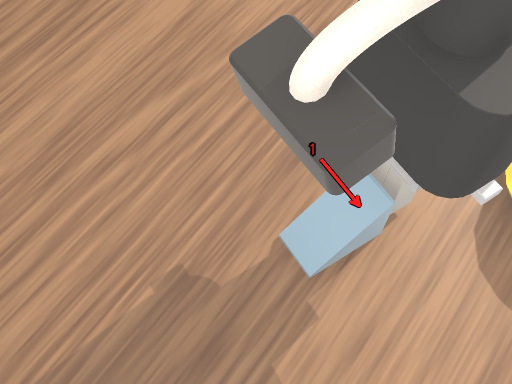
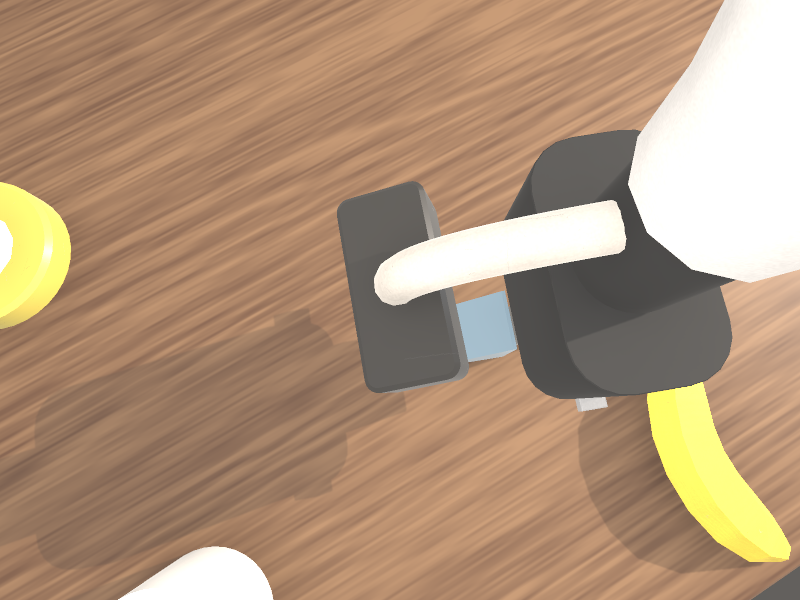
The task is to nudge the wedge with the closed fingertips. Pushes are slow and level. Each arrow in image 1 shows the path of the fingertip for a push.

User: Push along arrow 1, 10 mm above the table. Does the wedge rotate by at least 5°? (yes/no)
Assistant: yes

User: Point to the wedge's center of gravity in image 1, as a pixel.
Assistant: (343, 218)
